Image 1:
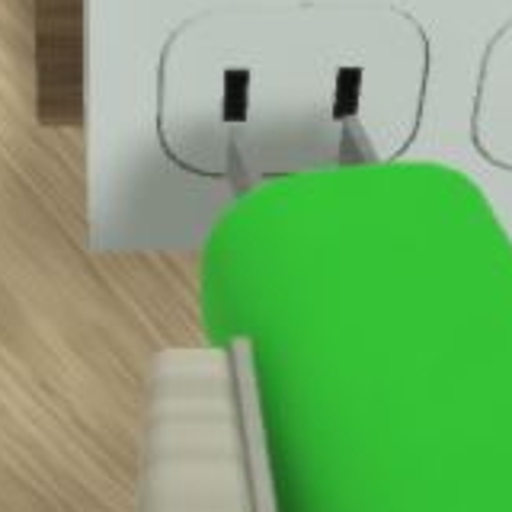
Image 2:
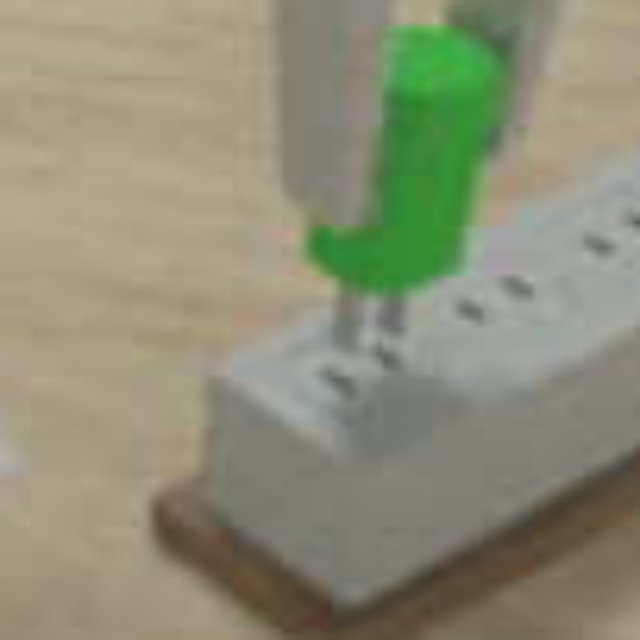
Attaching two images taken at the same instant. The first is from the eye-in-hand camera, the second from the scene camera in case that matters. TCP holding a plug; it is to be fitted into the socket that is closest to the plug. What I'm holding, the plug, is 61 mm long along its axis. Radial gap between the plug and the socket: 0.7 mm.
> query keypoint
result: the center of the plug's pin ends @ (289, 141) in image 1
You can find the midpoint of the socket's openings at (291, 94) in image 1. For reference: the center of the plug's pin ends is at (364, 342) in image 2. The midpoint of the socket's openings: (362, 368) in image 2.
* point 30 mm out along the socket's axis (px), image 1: (338, 284)
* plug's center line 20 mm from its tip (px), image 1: (345, 269)
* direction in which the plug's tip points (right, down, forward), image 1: [-0.13, -0.52, 0.84]
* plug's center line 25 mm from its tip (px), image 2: (386, 229)
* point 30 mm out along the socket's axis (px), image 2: (374, 239)
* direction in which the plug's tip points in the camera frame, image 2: [-0.07, 0.82, 0.57]
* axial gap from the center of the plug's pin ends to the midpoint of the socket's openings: 7 mm
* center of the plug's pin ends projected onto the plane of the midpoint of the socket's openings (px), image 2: (361, 372)
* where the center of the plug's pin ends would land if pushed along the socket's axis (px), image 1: (280, 101)
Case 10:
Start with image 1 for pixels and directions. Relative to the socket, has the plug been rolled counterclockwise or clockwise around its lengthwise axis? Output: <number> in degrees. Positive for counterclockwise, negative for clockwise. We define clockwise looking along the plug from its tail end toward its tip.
0
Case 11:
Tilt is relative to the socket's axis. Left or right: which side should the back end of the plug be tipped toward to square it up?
Left
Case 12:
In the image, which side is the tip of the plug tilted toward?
Left
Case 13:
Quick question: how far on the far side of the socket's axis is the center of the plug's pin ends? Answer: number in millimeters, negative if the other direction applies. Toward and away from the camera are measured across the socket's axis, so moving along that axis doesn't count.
1
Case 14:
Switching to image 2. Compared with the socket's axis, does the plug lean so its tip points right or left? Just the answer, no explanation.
left
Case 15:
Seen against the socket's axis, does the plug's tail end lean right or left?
right
